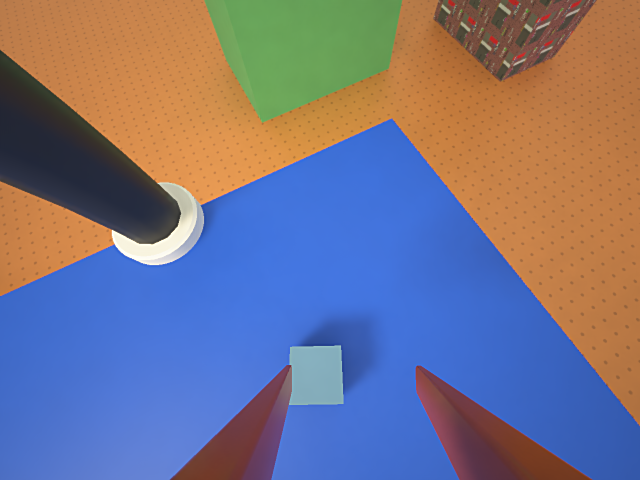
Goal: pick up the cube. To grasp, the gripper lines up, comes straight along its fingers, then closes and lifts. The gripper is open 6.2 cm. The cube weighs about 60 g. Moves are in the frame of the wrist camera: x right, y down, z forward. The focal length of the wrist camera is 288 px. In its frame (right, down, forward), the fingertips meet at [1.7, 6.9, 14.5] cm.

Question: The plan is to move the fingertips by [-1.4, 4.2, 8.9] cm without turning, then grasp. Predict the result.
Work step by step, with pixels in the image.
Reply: Open fingertips: [285, 376] and [361, 376]
Their height above the table: 2.5 cm
Way in: clear.
The fingers overlap it by 1.9 cm from their tips.
Width at the pads: 4.0 cm
Once gripped, the pads press on it head-on.
Weight: about 60 g
Center of mass: [317, 372]
The pads can hold that.
Answer: It's held firmly, and lifts cleanly.

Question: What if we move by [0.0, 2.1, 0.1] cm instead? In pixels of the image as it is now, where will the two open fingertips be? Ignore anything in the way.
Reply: [292, 418] and [415, 419]

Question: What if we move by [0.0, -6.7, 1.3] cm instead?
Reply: [294, 244] and [407, 243]

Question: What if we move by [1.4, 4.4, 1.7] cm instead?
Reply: [319, 440] and [431, 442]

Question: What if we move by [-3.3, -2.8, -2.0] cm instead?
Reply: [213, 334] and [354, 334]

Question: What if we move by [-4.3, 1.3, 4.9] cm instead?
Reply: [236, 361] and [327, 362]

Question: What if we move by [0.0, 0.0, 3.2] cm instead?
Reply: [297, 352] and [398, 353]

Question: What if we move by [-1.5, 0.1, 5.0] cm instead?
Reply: [277, 344] and [369, 344]

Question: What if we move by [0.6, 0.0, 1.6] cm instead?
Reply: [305, 363] and [417, 364]
